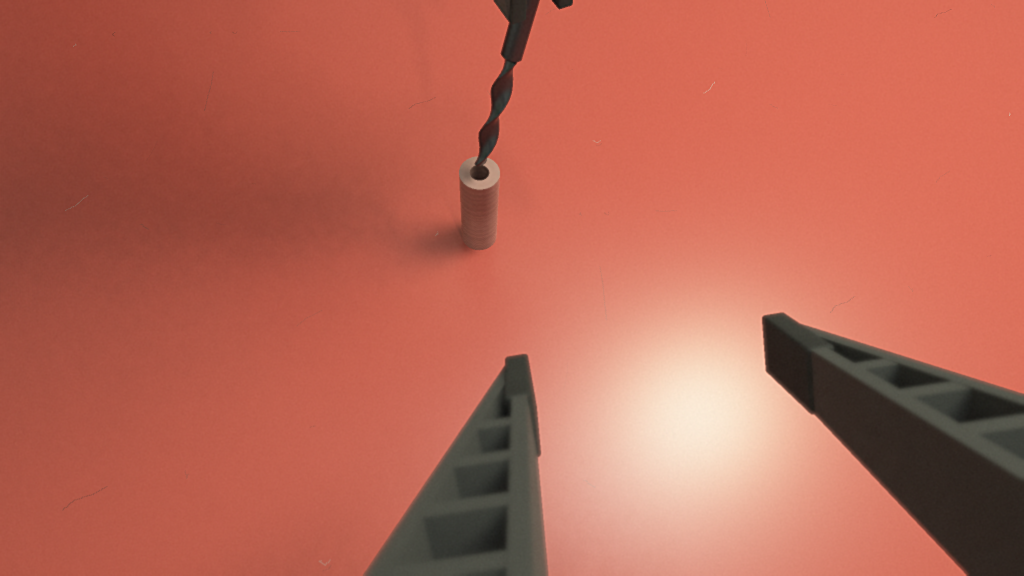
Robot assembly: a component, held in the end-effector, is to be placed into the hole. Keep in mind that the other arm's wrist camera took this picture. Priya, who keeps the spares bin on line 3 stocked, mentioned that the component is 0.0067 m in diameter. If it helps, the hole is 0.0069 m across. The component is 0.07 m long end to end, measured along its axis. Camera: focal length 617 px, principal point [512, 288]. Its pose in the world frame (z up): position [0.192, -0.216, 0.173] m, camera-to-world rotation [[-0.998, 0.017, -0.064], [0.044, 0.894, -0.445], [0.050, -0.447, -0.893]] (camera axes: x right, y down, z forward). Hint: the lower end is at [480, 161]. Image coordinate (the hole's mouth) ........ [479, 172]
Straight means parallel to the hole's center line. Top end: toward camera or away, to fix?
toward

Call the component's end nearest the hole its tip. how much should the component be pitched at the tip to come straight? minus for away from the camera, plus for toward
-16°
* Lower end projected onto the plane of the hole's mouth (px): [480, 174]

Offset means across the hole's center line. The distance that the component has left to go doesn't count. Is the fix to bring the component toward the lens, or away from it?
Away from the lens, 1.0 mm.

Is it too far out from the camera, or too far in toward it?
Too far in toward the camera, 1.0 mm.

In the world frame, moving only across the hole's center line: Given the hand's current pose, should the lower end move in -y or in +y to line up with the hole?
-y
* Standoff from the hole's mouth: 7.3 mm
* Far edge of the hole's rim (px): [479, 164]
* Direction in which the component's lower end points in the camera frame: [-0.27, 0.66, 0.70]

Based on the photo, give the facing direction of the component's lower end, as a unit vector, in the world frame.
[0.23, 0.27, -0.93]

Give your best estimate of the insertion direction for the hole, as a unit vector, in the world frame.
[0.00, 0.00, -1.00]

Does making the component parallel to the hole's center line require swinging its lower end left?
No

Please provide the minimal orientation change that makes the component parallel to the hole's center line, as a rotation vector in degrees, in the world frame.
[-16, 14, 0]
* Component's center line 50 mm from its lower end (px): [521, 20]
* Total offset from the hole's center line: 1.1 mm
